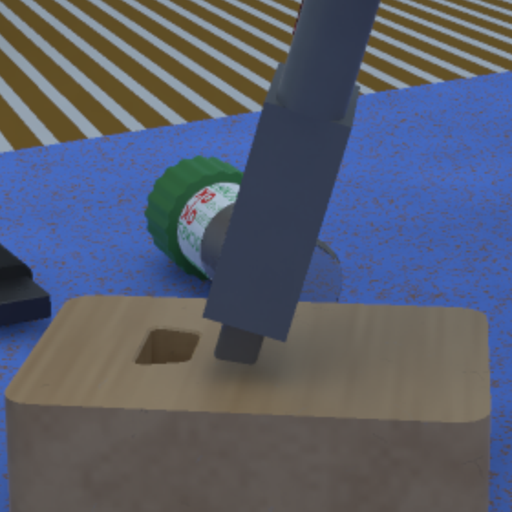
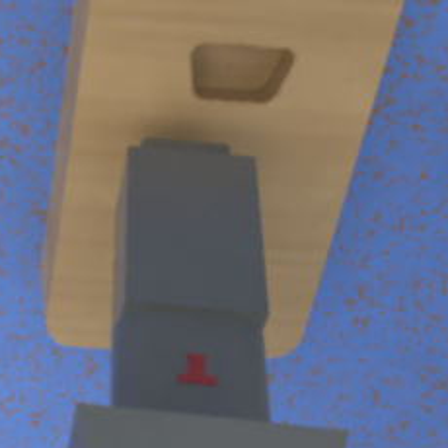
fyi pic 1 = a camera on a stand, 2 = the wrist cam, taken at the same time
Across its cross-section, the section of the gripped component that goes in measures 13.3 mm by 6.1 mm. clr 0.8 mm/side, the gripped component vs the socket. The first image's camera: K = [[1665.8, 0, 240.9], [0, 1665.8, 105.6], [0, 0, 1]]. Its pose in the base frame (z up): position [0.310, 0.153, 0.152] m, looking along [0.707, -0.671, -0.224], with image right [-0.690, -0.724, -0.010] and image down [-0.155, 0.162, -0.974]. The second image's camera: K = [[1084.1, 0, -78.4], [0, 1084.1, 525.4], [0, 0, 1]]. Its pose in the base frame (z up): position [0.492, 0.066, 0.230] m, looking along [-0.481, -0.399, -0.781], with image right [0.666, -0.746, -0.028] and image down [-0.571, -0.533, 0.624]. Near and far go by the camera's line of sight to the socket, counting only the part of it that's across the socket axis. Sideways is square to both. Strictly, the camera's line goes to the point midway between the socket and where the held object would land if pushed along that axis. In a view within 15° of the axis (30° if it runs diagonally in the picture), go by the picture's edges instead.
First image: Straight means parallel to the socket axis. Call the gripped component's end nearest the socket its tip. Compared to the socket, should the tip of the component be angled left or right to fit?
Right.

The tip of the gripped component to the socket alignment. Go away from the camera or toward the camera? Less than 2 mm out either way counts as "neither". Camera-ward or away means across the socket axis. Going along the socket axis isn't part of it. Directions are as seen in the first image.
away

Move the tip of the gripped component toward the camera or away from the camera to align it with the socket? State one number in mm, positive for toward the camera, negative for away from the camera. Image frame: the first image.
-8.4

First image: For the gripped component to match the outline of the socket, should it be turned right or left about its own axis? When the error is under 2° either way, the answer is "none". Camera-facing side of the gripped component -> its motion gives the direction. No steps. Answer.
none

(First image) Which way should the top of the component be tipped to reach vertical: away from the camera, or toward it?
away

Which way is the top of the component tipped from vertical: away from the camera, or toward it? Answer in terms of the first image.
toward
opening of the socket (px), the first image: (168, 345)
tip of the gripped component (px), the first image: (239, 343)
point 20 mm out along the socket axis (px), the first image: (166, 213)
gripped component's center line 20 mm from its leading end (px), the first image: (276, 218)
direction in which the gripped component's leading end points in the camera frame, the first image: [-0.26, 0.91, 0.33]
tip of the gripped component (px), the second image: (182, 156)
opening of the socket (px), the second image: (239, 75)
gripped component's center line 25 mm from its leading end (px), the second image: (185, 269)
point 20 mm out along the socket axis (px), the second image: (270, 120)
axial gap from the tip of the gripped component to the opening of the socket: 3.2 mm
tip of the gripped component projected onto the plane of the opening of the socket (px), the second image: (178, 149)
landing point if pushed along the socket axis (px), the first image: (239, 365)
